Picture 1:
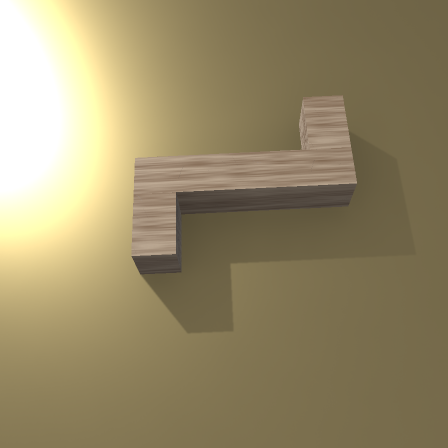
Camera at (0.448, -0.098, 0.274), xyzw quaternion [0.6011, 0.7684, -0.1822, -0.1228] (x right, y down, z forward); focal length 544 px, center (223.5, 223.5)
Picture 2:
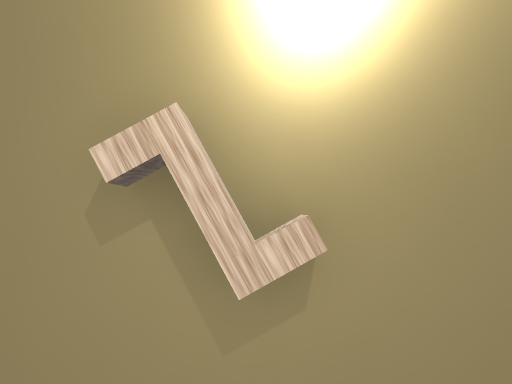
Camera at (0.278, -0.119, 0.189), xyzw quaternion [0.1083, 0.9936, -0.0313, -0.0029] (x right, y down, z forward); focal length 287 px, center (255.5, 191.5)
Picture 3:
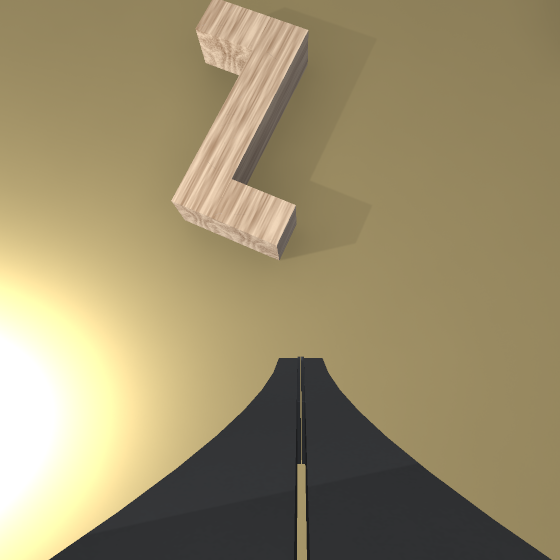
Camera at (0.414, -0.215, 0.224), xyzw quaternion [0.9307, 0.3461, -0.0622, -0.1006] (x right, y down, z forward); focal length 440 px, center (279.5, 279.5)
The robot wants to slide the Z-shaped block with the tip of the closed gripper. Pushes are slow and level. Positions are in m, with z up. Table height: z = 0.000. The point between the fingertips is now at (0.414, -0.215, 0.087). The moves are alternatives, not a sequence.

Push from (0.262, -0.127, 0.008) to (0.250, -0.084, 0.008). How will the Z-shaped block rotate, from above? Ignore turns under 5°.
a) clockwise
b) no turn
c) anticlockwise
a

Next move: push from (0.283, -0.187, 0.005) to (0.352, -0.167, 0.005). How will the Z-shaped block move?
It slides, and turns counterclockwise by about 35° (seen from above).

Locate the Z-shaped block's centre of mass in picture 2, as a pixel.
(210, 199)

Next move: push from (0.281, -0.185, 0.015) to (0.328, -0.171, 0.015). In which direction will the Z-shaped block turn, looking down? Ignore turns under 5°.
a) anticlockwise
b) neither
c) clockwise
a

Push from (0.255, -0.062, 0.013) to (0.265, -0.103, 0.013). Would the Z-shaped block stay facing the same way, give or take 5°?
No.

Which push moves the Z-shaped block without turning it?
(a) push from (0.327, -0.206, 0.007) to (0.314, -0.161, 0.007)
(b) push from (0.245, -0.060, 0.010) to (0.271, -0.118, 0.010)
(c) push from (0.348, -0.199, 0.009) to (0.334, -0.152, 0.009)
(a)

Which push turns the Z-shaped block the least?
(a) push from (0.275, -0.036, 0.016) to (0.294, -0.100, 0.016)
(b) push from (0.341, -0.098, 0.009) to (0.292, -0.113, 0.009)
(a)
